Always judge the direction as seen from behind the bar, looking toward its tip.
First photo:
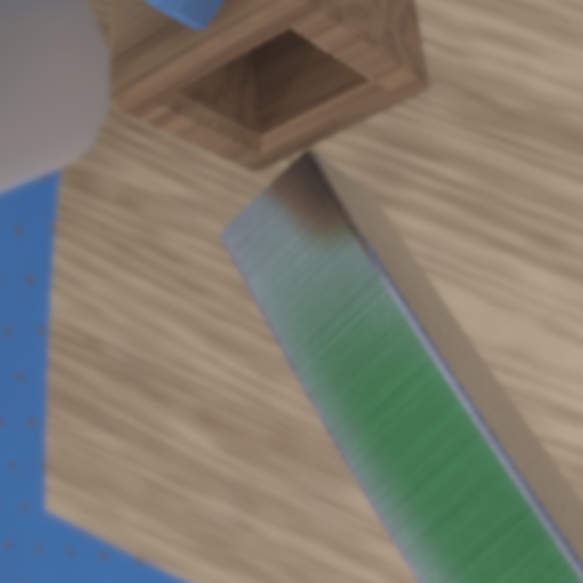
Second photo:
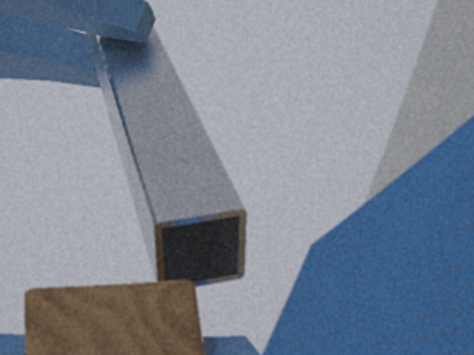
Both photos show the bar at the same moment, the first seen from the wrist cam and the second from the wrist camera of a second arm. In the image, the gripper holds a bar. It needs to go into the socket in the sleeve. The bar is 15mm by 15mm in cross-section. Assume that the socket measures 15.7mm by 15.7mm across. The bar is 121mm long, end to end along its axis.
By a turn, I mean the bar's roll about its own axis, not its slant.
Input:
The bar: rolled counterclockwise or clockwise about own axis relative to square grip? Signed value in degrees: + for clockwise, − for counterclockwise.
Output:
-18
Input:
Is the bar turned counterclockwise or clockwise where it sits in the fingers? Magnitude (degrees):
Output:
counterclockwise, 18°
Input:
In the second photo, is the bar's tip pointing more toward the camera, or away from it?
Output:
toward
